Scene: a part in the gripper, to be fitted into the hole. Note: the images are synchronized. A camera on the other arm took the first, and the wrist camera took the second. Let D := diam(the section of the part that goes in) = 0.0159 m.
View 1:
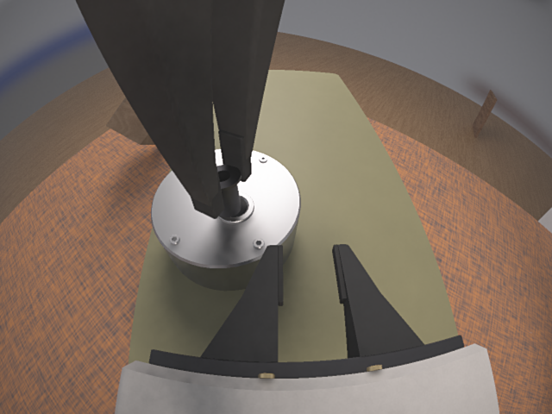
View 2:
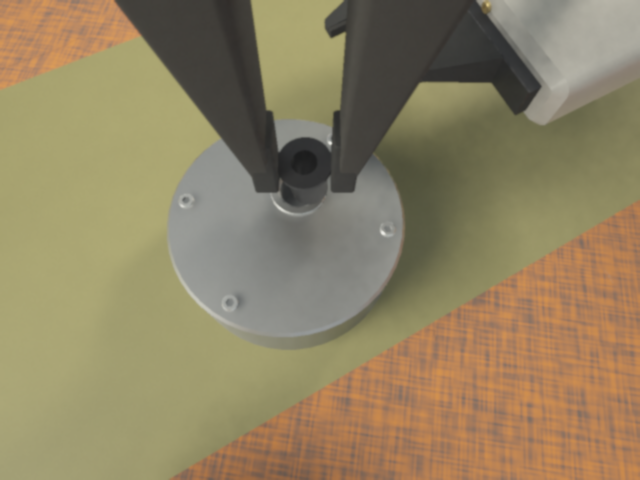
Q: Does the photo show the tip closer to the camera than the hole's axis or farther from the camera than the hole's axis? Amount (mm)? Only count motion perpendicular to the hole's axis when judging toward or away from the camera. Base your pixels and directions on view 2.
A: Closer, 1.1 mm
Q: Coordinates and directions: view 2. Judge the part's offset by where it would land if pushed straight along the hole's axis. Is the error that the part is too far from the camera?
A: No
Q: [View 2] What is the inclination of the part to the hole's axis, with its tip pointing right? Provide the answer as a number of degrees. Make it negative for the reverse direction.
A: 4
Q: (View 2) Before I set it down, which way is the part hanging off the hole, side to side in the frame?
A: Right
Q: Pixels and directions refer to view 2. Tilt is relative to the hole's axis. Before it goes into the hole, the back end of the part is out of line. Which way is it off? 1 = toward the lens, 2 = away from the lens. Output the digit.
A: 1
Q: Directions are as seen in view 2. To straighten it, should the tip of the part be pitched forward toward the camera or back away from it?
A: The tip should be pitched forward toward the camera.
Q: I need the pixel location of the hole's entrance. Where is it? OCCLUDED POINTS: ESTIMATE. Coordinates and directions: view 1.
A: [234, 205]
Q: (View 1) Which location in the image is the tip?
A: [228, 207]
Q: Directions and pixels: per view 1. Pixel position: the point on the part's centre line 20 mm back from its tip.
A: [222, 182]
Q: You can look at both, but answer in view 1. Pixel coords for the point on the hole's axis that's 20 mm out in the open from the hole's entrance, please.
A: [231, 183]
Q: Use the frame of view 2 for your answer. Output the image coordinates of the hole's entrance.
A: [298, 188]
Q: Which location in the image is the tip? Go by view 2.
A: [309, 187]
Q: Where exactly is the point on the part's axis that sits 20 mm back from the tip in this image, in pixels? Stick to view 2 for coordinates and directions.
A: [305, 167]
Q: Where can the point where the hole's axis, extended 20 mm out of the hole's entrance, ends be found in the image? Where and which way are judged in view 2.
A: [296, 164]
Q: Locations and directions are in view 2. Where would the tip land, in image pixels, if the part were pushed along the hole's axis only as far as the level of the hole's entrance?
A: [309, 190]
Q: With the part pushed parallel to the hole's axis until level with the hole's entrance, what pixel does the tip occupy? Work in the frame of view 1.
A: [229, 210]
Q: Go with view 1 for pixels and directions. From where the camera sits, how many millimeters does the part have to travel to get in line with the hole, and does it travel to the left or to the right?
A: 3.8 mm, to the right
